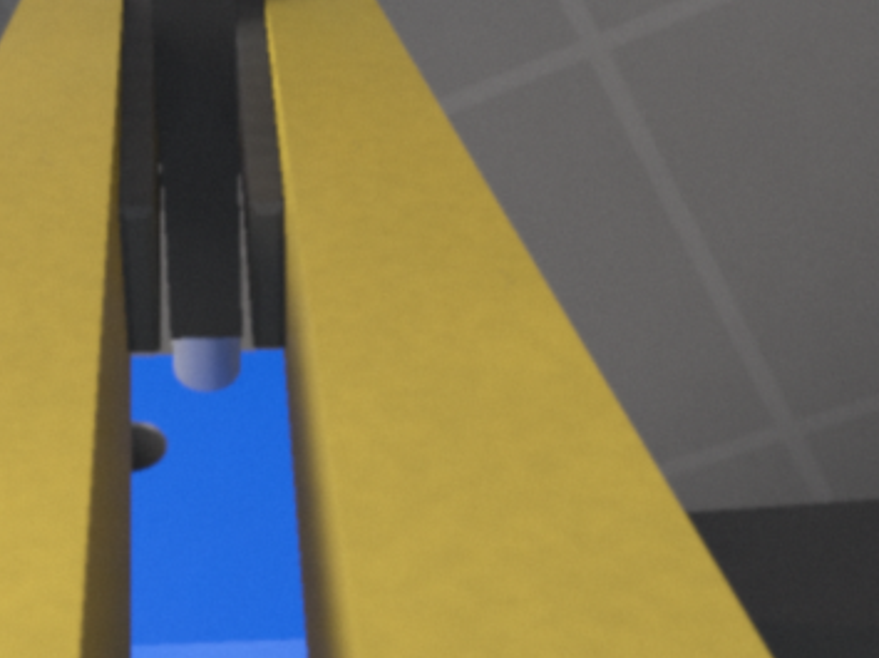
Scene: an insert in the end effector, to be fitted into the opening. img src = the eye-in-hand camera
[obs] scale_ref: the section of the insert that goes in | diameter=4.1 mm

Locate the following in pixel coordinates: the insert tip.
x=207, y=370

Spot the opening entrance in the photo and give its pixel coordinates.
x=130, y=446

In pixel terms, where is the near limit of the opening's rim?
x=132, y=470

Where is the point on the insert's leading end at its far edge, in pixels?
x=205, y=348

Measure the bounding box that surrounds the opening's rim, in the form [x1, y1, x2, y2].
[97, 423, 164, 470]

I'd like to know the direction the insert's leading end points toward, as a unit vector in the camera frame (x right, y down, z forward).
[0.06, 0.85, 0.53]

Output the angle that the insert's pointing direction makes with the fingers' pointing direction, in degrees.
90 deg

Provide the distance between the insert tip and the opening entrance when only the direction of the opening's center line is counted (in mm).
12 mm

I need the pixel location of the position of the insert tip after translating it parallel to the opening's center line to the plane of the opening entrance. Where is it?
x=218, y=516

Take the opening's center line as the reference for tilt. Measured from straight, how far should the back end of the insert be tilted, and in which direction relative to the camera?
2°, away from the camera

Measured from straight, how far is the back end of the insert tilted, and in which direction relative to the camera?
2°, toward the camera

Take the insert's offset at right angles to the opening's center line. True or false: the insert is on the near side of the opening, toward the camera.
True

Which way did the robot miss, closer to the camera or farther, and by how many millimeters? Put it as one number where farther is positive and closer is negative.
-7 mm

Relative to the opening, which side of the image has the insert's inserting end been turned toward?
Left

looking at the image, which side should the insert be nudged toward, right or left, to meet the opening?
left

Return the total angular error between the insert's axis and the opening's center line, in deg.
2 deg
